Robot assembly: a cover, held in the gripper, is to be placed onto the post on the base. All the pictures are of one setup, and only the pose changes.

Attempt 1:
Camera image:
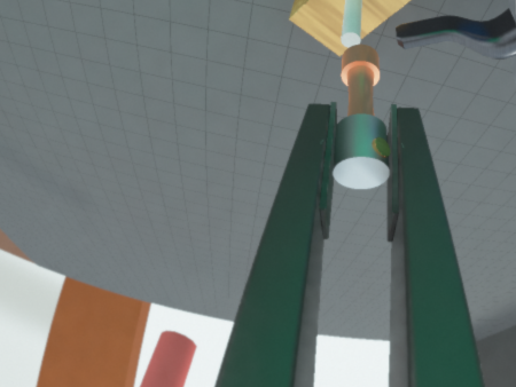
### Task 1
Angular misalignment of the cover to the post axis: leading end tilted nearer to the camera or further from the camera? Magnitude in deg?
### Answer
1 degree further
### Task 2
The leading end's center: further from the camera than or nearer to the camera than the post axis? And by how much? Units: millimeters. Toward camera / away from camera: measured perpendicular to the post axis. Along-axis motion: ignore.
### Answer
0.3 mm nearer
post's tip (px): [350, 40]
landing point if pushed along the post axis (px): [361, 40]
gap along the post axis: 10.8 mm

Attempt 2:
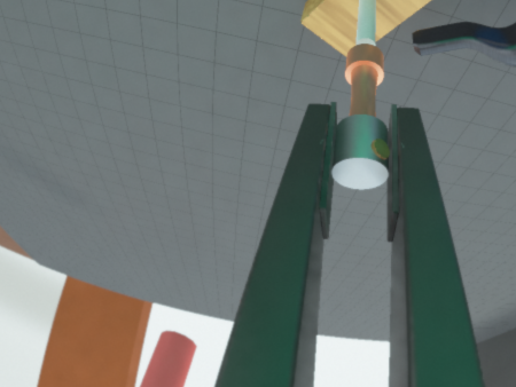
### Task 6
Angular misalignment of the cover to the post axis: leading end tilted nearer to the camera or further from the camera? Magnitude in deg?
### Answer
0 degrees
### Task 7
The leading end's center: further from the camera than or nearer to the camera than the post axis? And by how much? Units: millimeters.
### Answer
0.0 mm
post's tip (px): [365, 45]
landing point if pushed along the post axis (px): [365, 45]
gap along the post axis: 6.7 mm

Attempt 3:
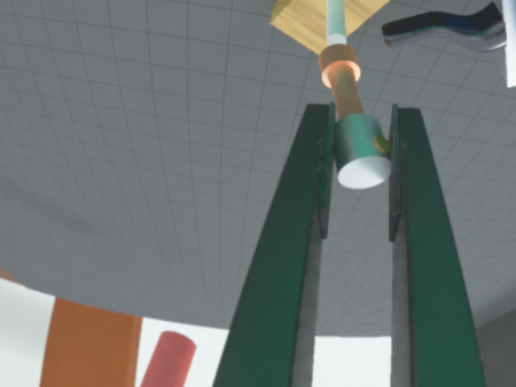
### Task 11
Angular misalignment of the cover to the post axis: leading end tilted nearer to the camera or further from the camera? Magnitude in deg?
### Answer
0 degrees
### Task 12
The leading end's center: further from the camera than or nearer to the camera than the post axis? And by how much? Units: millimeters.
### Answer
0.2 mm nearer
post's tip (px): [336, 41]
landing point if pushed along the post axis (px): [336, 41]
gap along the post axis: 9.6 mm

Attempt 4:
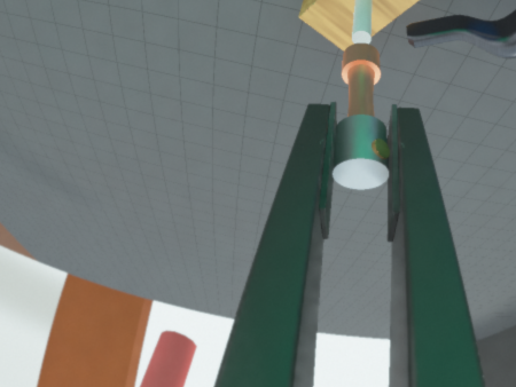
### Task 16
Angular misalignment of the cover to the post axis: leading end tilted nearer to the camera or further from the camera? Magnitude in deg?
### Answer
1 degree nearer
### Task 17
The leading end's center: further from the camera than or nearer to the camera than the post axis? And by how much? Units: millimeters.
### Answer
1.2 mm nearer
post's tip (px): [361, 38]
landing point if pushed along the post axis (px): [362, 36]
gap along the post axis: 12.4 mm

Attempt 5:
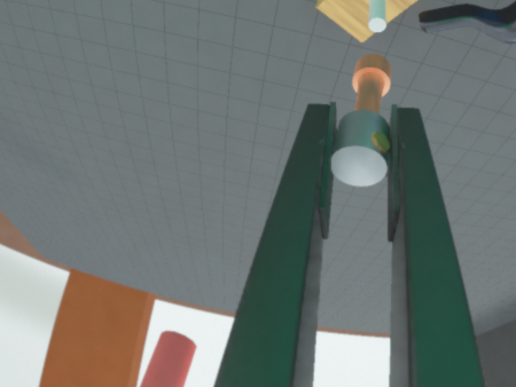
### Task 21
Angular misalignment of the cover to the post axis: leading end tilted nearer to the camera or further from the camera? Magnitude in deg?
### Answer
9 degrees further
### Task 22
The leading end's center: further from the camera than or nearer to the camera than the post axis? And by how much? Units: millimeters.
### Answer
0.1 mm nearer
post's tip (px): [377, 25]
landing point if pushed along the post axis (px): [374, 24]
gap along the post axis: 28.2 mm

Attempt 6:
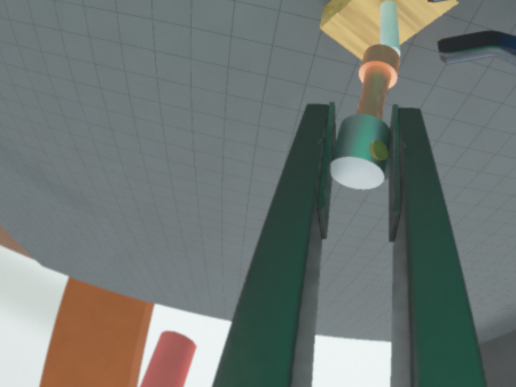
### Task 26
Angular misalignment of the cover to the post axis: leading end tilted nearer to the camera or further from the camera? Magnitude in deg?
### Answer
0 degrees
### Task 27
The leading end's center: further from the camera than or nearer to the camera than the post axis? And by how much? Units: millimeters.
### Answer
1.5 mm nearer
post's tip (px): [390, 53]
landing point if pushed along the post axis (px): [381, 50]
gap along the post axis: 4.2 mm

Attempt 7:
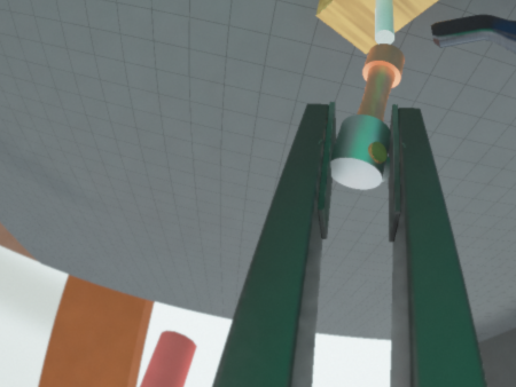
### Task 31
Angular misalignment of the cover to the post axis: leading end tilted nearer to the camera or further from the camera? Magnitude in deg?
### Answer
1 degree nearer
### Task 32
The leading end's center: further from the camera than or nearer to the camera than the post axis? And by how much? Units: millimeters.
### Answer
1.2 mm further
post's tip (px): [384, 37]
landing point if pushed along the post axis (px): [386, 40]
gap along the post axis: 10.1 mm

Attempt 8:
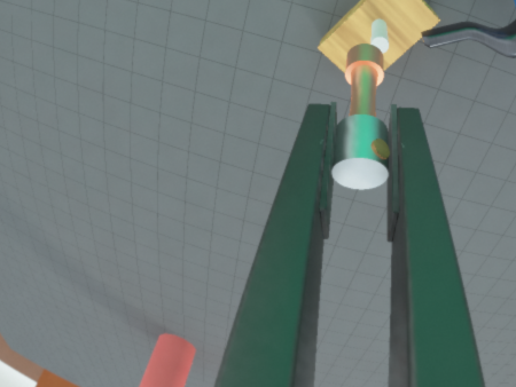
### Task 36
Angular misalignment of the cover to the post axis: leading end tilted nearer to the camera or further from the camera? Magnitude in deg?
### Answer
21 degrees nearer
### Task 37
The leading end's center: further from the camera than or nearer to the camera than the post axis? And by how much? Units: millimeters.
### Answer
2.7 mm nearer
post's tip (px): [379, 45]
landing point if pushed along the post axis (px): [366, 39]
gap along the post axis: 23.5 mm
